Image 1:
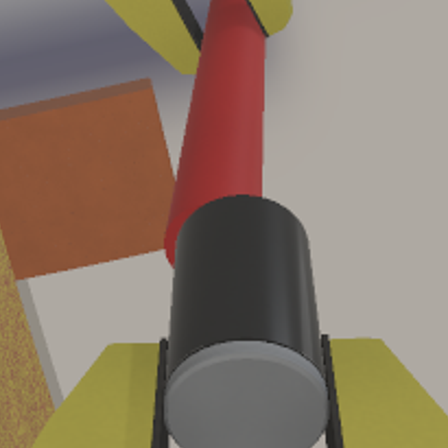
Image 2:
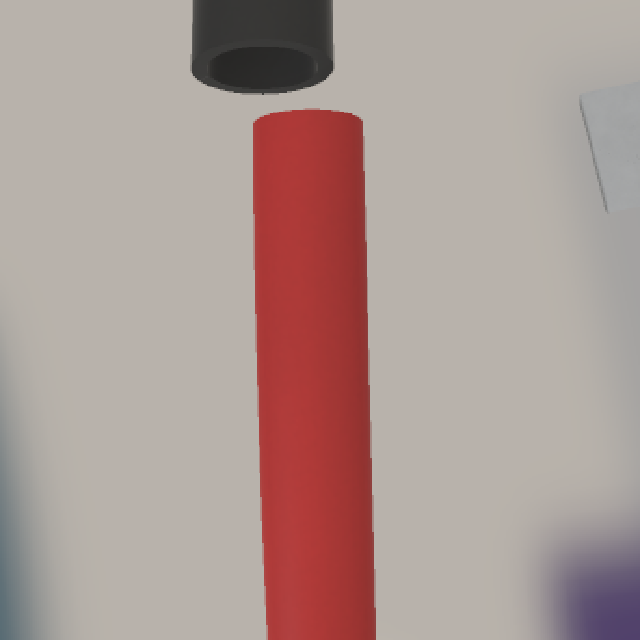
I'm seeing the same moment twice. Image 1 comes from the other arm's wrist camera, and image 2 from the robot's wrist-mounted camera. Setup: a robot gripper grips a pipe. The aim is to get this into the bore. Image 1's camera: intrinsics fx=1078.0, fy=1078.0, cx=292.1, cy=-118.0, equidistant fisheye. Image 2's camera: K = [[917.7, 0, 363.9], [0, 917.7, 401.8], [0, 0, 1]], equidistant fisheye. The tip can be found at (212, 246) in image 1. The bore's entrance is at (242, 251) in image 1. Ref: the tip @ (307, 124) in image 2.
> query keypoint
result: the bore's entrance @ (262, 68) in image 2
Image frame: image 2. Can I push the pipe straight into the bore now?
No. Swing the pipe's back end 4° towards the camera, pivoting on its tip. Move the pipe 5.3 mm left and 1.2 mm towards the camera. Then guide it straight in.
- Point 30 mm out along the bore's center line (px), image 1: (240, 141)
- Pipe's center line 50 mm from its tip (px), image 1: (227, 106)
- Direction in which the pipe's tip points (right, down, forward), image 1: [0.02, 0.18, -0.98]
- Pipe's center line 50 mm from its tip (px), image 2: (318, 551)
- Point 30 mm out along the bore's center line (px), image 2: (264, 319)
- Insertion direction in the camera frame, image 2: [-0.03, -1.00, 0.04]
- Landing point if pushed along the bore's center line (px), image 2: (307, 71)
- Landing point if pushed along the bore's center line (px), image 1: (211, 275)
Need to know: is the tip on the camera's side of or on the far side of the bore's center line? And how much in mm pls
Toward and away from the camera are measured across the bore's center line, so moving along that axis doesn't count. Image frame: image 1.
Far side, 3.8 mm
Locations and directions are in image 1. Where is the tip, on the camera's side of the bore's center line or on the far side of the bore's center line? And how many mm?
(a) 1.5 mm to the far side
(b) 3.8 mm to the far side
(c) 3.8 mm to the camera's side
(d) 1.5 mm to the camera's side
b
